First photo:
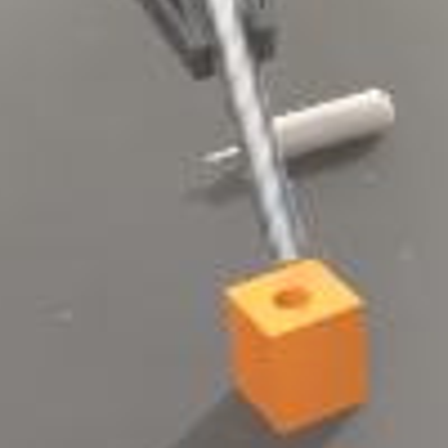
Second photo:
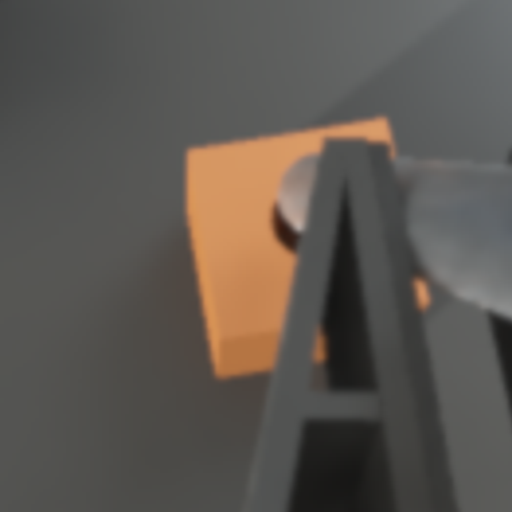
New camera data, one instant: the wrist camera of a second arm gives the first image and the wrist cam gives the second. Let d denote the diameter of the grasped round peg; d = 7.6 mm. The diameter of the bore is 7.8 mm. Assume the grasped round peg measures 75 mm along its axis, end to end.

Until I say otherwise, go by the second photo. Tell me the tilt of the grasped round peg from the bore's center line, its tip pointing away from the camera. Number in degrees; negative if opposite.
17
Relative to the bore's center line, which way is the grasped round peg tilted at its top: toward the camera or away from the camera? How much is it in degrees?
17° toward
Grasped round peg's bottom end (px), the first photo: [288, 259]
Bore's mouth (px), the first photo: [291, 298]
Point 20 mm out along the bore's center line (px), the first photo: [284, 208]
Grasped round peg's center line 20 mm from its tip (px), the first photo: [261, 158]
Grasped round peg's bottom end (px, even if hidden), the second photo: [318, 193]
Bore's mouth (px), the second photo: [311, 219]
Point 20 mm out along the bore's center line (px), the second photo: [329, 155]
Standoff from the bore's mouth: 8.9 mm
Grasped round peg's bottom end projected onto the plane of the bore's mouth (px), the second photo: [311, 219]
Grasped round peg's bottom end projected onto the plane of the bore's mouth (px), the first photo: [291, 298]
